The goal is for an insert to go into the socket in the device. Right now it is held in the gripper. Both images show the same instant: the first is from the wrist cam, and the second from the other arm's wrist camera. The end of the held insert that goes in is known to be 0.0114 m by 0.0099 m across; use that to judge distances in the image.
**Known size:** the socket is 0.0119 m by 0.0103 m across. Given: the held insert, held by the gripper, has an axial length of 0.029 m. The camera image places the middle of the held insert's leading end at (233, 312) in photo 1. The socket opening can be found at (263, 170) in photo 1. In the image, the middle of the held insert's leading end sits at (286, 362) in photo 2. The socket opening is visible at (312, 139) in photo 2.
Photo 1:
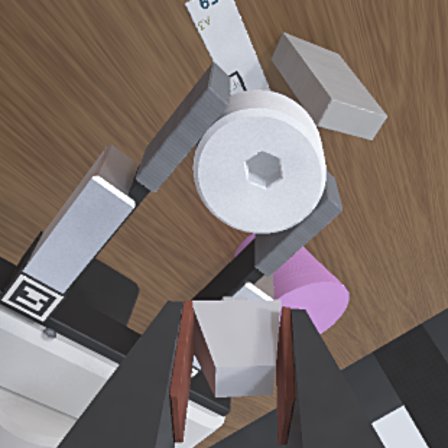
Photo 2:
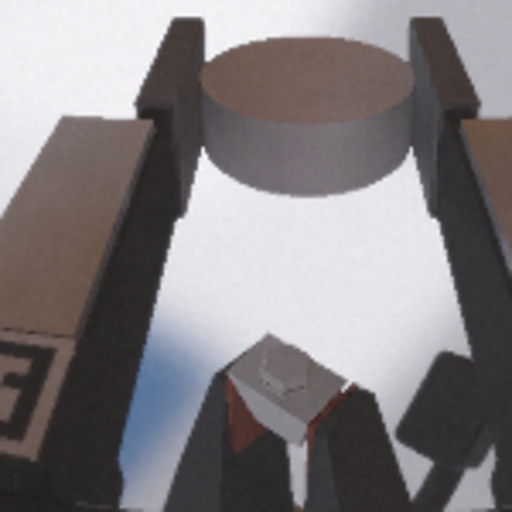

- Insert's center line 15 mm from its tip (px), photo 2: (287, 395)
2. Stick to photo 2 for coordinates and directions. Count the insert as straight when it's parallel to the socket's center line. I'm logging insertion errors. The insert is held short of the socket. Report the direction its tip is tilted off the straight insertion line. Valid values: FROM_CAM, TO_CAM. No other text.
TO_CAM
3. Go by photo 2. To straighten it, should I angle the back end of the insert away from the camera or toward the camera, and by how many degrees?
Toward the camera, 11 degrees
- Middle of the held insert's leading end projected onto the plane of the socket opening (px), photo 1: (238, 218)
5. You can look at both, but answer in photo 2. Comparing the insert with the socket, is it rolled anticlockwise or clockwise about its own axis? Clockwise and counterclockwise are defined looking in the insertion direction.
Anticlockwise
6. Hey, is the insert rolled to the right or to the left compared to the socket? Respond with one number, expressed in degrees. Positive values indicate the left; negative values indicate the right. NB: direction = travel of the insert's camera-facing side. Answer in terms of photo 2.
18
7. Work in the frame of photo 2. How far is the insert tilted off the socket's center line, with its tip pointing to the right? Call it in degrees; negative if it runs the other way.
-1
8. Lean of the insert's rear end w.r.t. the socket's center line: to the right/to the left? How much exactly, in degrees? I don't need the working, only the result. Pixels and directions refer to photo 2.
1° right
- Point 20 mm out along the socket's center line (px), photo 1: (264, 203)
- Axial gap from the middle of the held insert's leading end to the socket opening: 47 mm
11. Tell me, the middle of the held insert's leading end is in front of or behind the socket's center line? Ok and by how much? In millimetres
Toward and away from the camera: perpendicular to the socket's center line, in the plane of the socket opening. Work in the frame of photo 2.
18 mm in front
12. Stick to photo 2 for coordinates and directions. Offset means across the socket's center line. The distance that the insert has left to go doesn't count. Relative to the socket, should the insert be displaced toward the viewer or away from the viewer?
Away from the viewer
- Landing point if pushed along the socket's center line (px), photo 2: (285, 186)
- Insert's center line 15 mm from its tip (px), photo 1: (239, 345)
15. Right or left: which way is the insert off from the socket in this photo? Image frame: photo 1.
It's off to the left.
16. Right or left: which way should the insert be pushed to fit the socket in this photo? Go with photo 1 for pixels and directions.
It should be pushed to the right.
